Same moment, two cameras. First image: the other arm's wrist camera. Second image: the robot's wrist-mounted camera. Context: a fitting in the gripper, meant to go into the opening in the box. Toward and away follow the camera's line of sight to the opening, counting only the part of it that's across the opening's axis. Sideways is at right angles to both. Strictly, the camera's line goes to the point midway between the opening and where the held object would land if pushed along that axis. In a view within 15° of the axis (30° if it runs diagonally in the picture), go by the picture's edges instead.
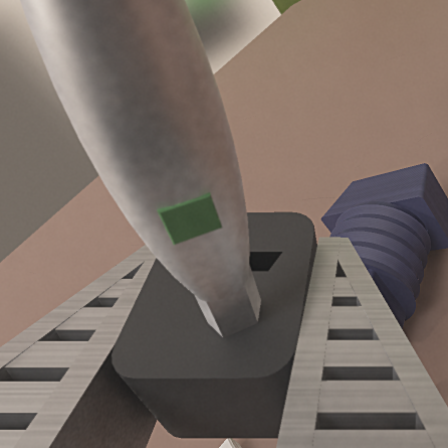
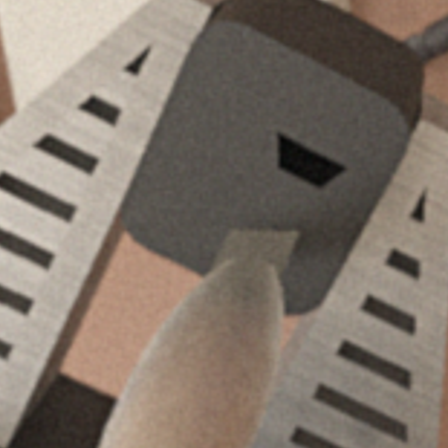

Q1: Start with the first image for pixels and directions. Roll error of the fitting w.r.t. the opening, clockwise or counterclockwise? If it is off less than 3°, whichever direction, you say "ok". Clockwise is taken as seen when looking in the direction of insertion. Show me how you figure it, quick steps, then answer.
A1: Across its tip, its midline runs from x=211, y=333 to x=263, y=310
Matched to the opening, that would run from x=212, y=321 to x=264, y=321
So it's rolled about 28° counterclockwise
Final answer: Counterclockwise

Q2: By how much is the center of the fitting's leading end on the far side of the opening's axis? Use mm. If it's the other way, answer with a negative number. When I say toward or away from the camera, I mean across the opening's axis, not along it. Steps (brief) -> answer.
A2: The first image: tip at x=238, y=321, opening at x=254, y=261
The second image: tip at x=266, y=243, opening at x=305, y=164
Let g be the gap along the axis, d the offset away from the first image's camera, and s the offset to the right in the first image
s ≈ -3.8 mm
In the first image it looks -5.4 mm out along the axis: 0.64 g + 0.76 d + 0.04 s = -5.4
In the second image it looks 7.4 mm out along the axis: 0.4 g - 0.83 d - 0.39 s = 7.4
Solving: g = 0.2 mm, d = -7.0 mm
Final answer: -7.0
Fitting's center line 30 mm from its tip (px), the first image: x=135, y=70
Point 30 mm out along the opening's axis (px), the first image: x=178, y=21
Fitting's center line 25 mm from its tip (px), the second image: x=196, y=399
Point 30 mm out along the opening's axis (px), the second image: x=226, y=344
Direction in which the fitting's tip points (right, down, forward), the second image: [0.08, -0.47, 0.88]
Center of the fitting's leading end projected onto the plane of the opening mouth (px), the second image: x=266, y=242
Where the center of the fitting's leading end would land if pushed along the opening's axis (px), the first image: x=238, y=322
